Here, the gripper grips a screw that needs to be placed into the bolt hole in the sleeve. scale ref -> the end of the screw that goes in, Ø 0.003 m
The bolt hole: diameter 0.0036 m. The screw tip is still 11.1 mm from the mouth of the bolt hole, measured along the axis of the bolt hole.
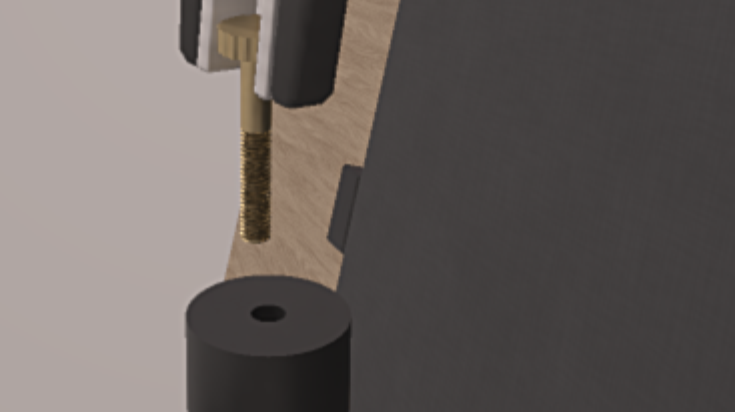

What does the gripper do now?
Shift the screw 1.2 mm right and 5.9 mm away from the camera. Then guide it straight in.
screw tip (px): (255, 237)
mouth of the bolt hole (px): (268, 313)
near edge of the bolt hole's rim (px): (268, 322)
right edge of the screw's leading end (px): (271, 237)
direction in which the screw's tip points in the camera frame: [-0.01, 0.97, 0.24]
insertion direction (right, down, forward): [0.00, 0.97, 0.24]
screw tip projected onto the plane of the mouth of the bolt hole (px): (255, 343)
